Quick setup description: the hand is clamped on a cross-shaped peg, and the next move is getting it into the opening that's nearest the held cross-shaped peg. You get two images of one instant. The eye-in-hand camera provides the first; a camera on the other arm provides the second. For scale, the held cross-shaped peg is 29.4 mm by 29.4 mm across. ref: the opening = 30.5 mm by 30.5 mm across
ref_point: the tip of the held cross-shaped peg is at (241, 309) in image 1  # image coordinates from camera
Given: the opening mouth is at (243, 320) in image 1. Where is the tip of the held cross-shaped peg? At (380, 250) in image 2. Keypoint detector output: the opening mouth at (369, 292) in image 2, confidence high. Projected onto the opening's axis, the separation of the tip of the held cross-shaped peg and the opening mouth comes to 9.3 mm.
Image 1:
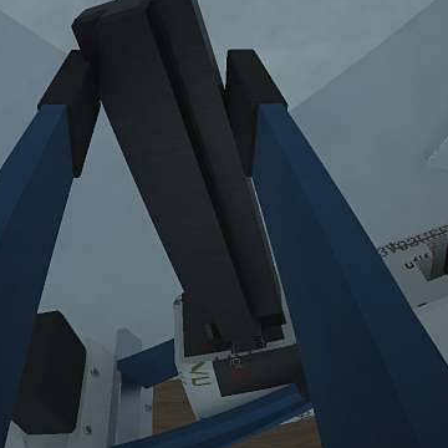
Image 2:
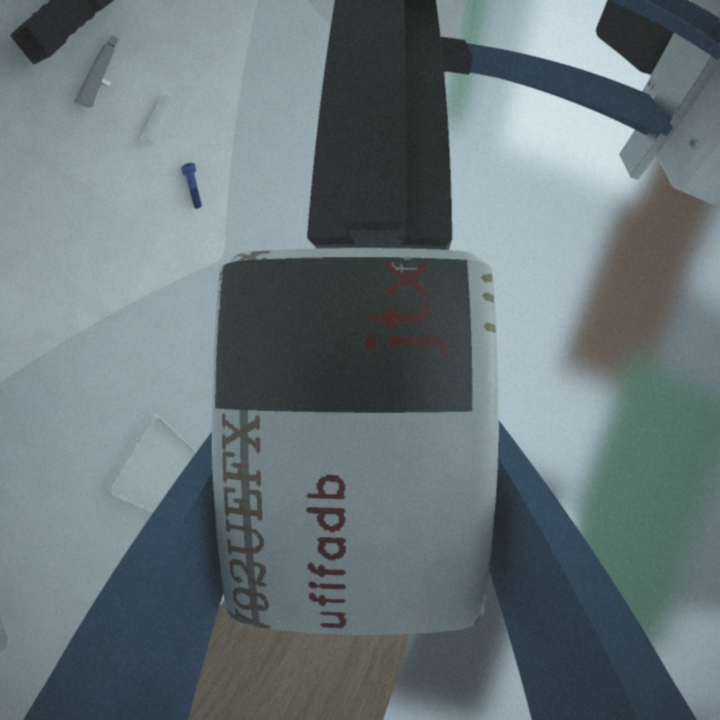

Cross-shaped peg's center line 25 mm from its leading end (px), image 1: (225, 263)
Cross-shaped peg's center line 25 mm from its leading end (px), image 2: (383, 150)
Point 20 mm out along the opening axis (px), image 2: (369, 207)
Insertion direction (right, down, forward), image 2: [0.00, 1.00, -0.10]
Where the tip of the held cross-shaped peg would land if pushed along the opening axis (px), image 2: (381, 292)
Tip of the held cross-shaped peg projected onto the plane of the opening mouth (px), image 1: (244, 324)

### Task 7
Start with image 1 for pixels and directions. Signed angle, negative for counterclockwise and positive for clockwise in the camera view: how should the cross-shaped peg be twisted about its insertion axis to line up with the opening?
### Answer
-8°

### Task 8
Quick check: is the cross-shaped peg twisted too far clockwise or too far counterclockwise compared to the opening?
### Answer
clockwise

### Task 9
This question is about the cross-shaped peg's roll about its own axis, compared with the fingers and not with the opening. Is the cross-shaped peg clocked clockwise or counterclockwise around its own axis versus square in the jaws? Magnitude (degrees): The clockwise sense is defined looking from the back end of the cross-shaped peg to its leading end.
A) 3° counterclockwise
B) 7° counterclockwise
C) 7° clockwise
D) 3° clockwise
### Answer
C

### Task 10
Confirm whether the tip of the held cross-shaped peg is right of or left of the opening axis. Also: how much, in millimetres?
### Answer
0 mm

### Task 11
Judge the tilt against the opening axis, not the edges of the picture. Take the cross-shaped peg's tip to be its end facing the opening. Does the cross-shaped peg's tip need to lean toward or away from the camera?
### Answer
It needs to lean toward the camera.

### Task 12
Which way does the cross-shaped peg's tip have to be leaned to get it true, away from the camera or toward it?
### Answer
Toward

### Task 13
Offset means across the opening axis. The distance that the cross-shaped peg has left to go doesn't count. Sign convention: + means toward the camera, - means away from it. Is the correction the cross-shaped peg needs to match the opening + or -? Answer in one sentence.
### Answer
The correction is -.

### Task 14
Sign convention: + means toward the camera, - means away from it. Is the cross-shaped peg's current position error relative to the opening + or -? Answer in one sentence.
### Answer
The error is +.

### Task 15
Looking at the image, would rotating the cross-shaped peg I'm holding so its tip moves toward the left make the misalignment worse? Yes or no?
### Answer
No
